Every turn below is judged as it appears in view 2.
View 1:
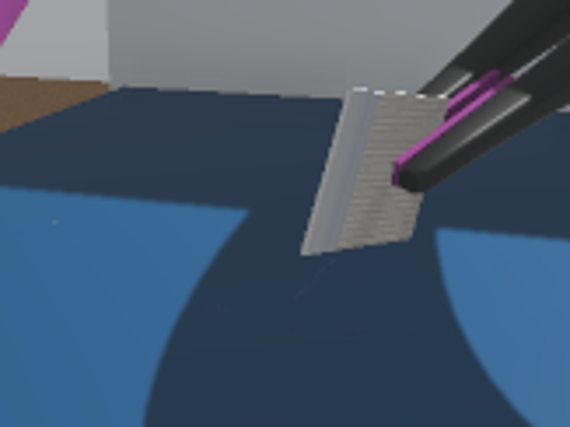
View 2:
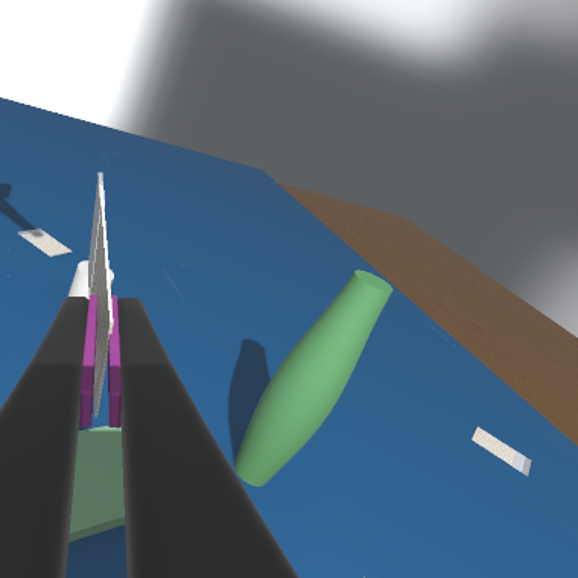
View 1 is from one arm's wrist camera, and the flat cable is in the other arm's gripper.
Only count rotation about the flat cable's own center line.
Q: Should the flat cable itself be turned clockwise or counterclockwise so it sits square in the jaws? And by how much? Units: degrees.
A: 5 deg counterclockwise
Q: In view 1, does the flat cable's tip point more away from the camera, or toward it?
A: Toward
